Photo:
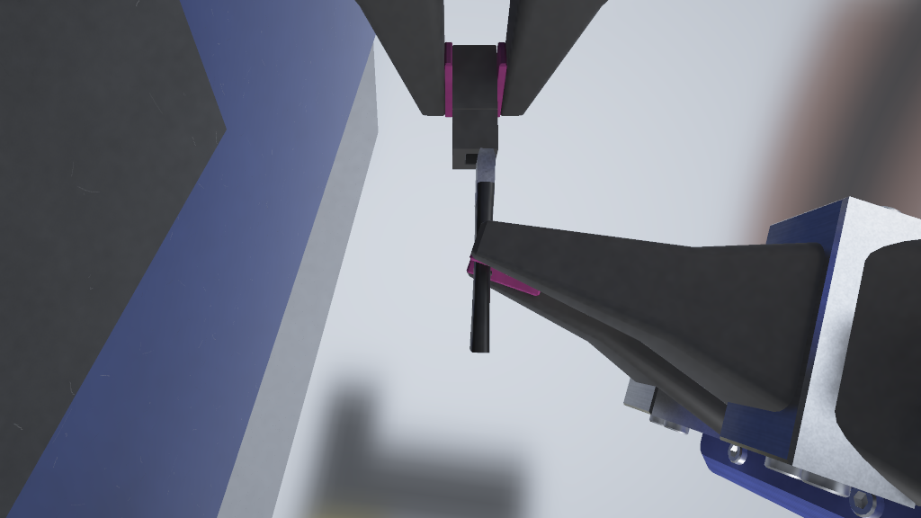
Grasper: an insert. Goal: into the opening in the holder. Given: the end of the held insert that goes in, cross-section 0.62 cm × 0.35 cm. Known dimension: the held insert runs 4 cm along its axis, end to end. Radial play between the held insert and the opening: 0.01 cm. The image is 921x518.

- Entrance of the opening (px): (474, 159)
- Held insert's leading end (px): (485, 152)
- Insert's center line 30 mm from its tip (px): (480, 299)
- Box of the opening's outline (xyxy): [465, 154, 483, 164]
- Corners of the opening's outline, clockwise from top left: (466, 154), (483, 154), (481, 164), (465, 164)
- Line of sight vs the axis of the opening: 69°
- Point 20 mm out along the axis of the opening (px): (475, 248)
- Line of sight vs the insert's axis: 70°
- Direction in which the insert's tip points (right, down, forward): [0.04, -0.99, 0.12]
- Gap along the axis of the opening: 0.2 cm
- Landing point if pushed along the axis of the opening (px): (485, 144)
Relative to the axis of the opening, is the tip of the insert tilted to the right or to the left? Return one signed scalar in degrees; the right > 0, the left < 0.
3
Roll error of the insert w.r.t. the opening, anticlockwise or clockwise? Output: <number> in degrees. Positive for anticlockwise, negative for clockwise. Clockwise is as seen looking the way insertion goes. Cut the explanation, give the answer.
0
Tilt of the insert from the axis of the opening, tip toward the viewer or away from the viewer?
Toward
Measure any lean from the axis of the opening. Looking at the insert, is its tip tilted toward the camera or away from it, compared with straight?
toward
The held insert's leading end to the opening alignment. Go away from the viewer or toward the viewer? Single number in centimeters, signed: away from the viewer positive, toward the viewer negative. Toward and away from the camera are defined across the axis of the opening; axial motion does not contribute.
0.8
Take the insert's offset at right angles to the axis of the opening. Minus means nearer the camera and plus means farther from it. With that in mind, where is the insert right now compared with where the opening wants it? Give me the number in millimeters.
-8 mm
